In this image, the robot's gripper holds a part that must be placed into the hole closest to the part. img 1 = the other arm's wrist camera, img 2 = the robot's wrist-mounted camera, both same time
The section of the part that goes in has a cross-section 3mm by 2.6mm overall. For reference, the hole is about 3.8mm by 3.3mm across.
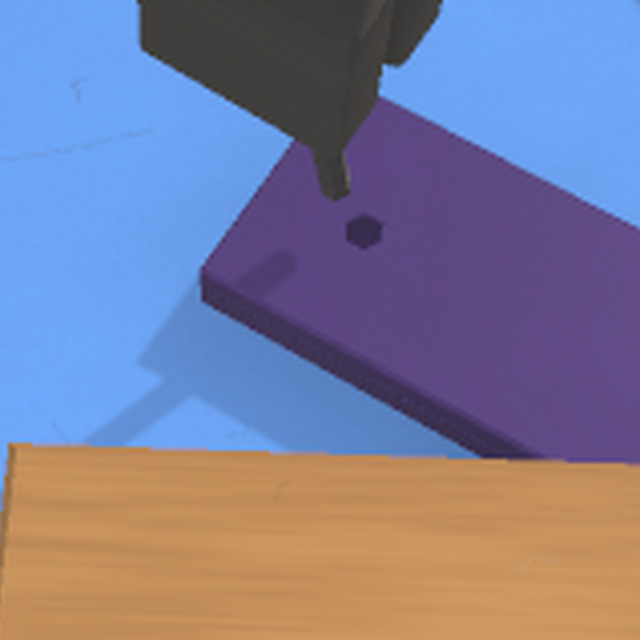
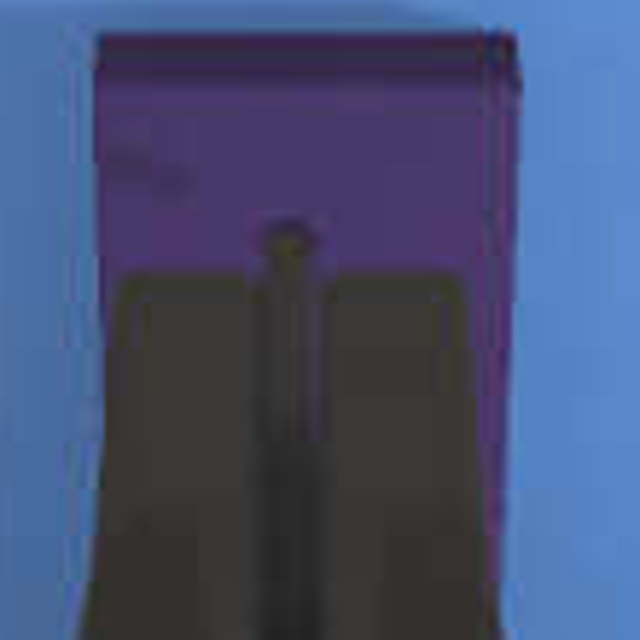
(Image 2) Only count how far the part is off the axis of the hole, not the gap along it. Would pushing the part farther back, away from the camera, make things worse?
No
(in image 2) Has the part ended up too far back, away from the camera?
No
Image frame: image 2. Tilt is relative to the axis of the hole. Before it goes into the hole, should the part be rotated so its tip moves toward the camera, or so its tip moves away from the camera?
It should be rotated so its tip moves toward the camera.
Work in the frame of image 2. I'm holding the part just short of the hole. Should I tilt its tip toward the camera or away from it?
Toward the camera.
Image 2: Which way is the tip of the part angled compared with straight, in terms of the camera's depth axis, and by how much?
Away from the camera, 8°
